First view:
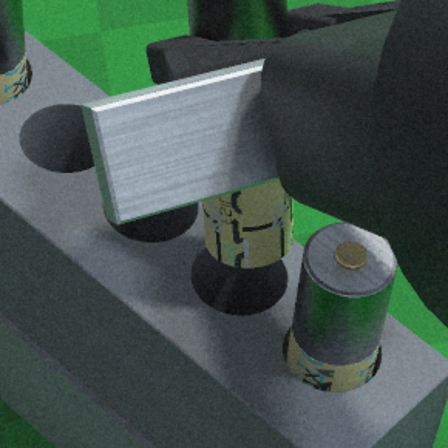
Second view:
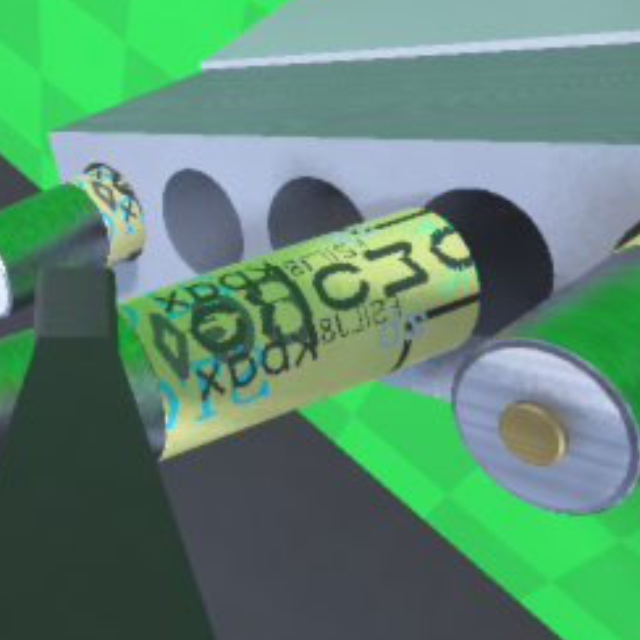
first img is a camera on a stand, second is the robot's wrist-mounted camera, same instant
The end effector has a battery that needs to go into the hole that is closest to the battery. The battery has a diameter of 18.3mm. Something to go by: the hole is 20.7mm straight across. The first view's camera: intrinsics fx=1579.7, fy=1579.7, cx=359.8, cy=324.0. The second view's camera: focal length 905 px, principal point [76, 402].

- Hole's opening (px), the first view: [239, 276]
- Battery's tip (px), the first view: [249, 240]
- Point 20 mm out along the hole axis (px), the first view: [245, 216]
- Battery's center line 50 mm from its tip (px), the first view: [238, 33]
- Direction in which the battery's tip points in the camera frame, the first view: [-0.01, 0.74, 0.68]
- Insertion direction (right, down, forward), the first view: [-0.13, 0.58, 0.80]
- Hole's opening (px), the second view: [476, 264]
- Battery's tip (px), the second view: [425, 280]
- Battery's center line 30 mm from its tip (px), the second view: [217, 353]
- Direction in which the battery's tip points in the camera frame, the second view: [0.91, -0.32, 0.28]
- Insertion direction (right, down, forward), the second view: [0.79, -0.44, 0.43]
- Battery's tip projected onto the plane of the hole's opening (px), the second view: [475, 249]
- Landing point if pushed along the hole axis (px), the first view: [246, 270]
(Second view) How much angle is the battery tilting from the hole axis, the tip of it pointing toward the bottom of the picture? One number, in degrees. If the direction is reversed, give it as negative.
10.6
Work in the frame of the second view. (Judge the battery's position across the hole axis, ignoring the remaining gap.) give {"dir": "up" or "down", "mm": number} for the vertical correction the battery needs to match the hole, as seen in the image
{"dir": "down", "mm": 1.7}
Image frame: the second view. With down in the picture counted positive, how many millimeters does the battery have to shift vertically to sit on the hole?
1.7 mm
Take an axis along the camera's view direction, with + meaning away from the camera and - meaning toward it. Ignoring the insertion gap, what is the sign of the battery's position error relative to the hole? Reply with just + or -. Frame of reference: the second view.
-
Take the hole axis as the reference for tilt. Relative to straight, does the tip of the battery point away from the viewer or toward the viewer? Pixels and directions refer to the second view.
toward
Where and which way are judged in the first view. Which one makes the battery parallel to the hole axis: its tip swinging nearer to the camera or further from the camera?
Further
